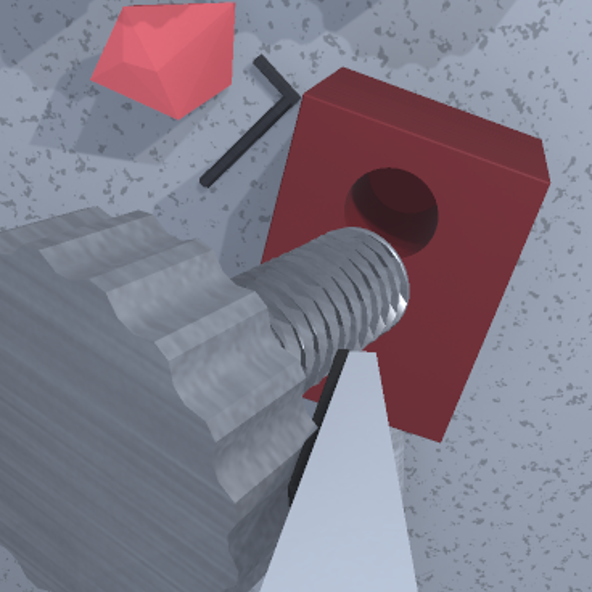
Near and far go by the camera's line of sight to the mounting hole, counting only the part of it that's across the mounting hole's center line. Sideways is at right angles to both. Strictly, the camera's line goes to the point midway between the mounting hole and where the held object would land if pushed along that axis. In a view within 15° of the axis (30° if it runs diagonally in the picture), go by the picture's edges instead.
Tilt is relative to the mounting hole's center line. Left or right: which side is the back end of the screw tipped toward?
Left
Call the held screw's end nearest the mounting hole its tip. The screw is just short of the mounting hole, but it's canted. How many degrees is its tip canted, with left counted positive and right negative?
-20.8°
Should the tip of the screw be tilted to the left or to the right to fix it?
The tip should be tilted to the left.
